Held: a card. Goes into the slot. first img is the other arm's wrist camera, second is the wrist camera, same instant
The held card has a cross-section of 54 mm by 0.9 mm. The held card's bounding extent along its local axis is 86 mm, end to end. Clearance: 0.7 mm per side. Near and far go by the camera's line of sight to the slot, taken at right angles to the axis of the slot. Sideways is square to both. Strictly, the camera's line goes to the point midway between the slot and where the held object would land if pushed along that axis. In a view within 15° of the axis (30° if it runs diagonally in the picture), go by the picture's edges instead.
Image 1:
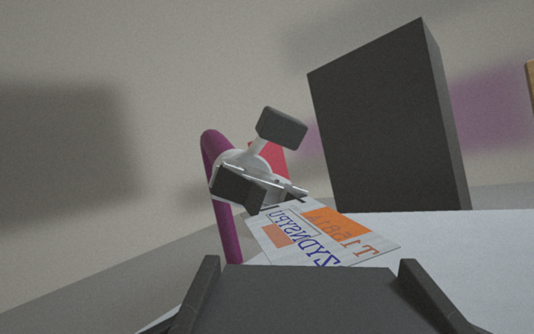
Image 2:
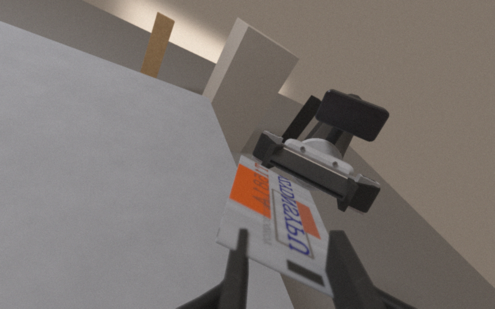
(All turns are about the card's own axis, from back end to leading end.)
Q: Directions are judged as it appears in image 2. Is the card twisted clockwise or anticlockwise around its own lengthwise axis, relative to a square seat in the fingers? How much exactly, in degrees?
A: Clockwise, 29°

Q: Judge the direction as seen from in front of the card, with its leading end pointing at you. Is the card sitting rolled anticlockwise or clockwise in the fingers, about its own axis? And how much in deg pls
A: Anticlockwise, 29°

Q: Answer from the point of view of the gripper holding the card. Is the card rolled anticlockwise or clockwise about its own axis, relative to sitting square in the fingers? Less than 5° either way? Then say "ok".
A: Clockwise

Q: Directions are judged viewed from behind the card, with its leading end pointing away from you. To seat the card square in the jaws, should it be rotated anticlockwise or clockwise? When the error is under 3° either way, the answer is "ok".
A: Anticlockwise
